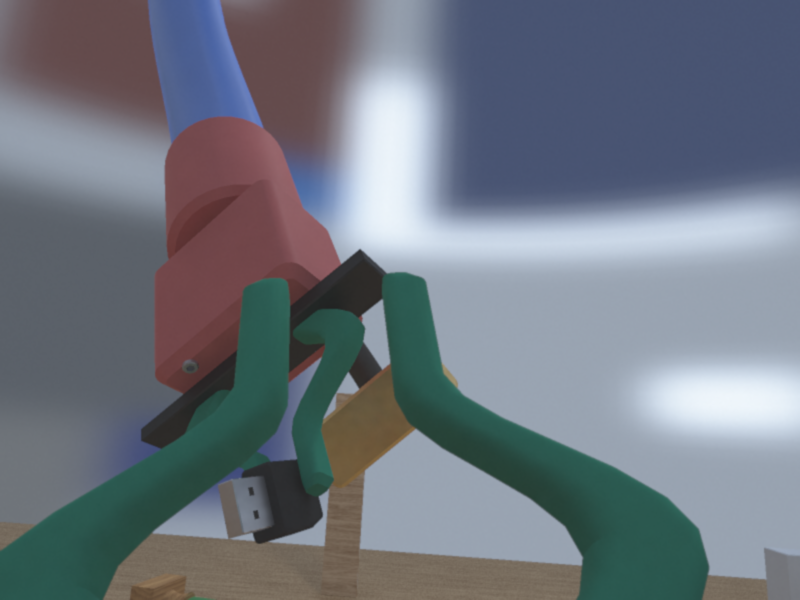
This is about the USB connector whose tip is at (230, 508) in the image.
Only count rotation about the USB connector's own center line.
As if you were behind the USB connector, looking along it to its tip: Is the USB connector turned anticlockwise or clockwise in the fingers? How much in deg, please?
Anticlockwise, 14°
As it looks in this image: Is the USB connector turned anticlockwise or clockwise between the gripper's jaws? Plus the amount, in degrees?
Clockwise, 14°
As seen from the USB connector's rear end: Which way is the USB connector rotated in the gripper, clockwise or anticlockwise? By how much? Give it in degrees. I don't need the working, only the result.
Anticlockwise, 14°
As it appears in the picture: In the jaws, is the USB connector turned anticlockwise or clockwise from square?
Clockwise
